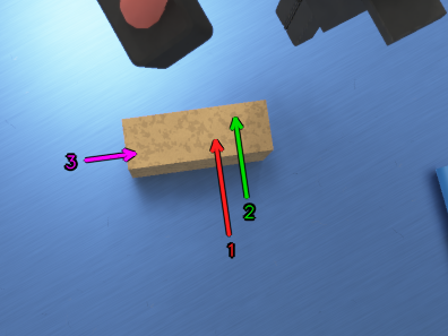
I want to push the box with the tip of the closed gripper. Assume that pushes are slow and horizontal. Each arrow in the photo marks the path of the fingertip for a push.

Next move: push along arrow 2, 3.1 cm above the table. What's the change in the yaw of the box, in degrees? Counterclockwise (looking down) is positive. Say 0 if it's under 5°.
39
